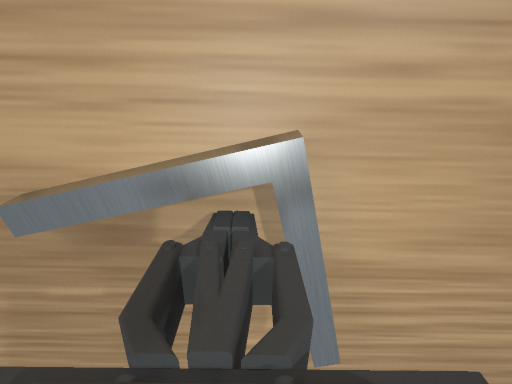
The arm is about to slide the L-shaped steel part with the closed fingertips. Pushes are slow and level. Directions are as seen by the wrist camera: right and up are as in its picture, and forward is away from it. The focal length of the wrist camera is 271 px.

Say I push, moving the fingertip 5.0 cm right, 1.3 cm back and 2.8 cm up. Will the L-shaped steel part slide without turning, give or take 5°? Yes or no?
Yes

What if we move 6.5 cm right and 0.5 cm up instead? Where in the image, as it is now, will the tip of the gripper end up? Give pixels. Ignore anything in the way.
[365, 224]

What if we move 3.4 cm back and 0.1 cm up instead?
[226, 244]
